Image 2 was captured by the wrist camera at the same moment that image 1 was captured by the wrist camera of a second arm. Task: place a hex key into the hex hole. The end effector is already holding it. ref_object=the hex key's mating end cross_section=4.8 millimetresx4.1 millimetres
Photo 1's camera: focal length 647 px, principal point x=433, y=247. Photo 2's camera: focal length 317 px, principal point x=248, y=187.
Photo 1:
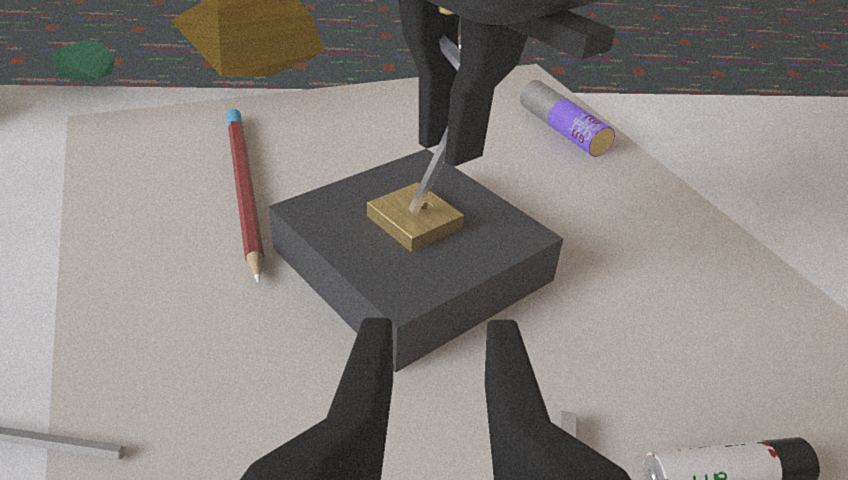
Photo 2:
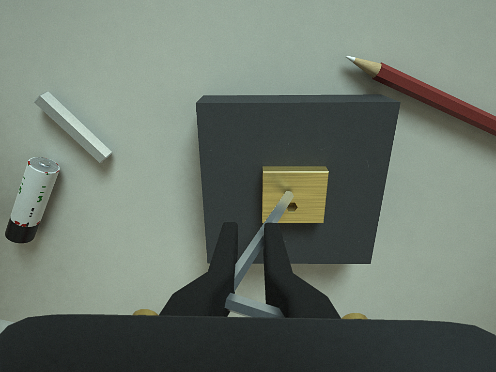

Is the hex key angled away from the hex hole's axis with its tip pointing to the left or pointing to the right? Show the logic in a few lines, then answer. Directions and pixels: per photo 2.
Tip at x=288, y=195
50 mm back along its center line: x=245, y=261
If it were straight, that would be at x=305, y=265
The difference has a component of 58.7 px to the left
At about 3.2 px/mm, that's 58.7 / 3.2 = 18.3 mm
Its tail end leans asin(18.3 / 50) = 21° that way, so its tip points to the right
Answer: Right

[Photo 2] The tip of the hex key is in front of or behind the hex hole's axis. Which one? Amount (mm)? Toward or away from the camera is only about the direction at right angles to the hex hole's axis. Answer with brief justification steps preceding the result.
Photo 2: tip at x=288, y=195, hex hole at x=291, y=207
Photo 1: tip at x=414, y=209, hex hole at x=425, y=205
Let g be the gap along the axis, d the offset away from photo 2's camera, and s the offset to the right in photo 2
s ≈ 0.1 mm
In photo 2 it looks -5.6 mm out along the axis: 0.48 g + 0.88 d = -5.6
In photo 1 it looks -1.8 mm out along the axis: 0.82 g + 0.47 d + 0.32 s = -1.8
Solving: g = 2.1 mm, d = -7.5 mm
Answer: In front, 7.5 mm

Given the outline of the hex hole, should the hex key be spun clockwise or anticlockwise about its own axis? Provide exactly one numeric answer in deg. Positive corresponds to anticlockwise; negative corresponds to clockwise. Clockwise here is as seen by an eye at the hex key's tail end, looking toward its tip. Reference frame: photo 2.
1

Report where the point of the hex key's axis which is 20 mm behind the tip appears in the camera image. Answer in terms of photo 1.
x=430, y=177

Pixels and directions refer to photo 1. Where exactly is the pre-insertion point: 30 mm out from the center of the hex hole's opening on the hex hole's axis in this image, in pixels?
x=429, y=139

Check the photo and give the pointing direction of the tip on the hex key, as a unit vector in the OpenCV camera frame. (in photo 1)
[-0.31, 0.55, 0.78]

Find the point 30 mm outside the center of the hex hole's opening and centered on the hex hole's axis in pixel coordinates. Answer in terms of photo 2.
x=300, y=244

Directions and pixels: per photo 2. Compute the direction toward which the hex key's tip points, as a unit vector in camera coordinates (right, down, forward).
[0.39, -0.40, 0.83]

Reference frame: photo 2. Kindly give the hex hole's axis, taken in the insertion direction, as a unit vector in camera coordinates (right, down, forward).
[0.02, -0.41, 0.91]

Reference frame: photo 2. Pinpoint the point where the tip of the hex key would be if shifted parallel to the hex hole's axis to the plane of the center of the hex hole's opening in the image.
x=288, y=193

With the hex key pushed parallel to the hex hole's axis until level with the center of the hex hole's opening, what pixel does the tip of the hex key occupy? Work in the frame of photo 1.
x=414, y=213
